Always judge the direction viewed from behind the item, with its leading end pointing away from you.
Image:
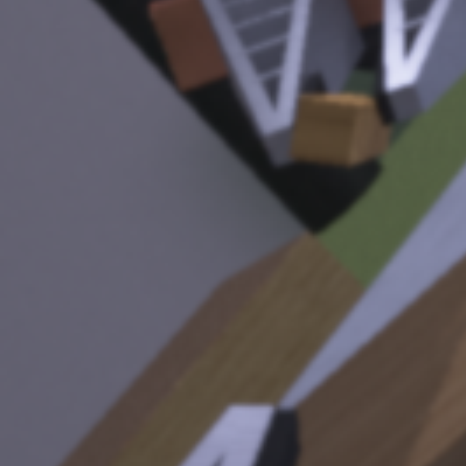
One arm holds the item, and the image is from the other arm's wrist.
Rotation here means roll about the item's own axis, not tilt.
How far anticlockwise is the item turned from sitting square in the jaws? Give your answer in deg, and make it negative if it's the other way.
27
